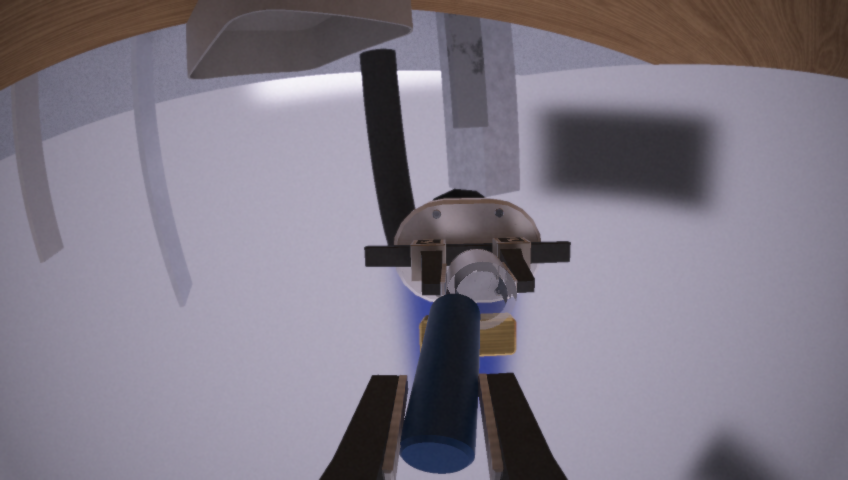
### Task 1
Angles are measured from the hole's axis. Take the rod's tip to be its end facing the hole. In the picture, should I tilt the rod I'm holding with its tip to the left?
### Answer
Yes
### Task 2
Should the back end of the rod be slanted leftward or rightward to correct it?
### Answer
It should be slanted rightward.
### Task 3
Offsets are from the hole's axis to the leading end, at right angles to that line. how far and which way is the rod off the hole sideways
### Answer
9.5 mm left
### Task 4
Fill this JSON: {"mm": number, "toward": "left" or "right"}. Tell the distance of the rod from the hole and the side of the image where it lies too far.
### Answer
{"mm": 9.5, "toward": "left"}
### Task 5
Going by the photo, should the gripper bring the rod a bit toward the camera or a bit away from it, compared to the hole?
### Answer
A bit toward the camera, 3.1 mm.
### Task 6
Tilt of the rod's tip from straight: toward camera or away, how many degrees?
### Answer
Toward, 15°
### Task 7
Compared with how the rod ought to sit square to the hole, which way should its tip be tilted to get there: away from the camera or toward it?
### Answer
Away from the camera
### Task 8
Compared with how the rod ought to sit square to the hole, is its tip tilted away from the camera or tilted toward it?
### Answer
Toward it
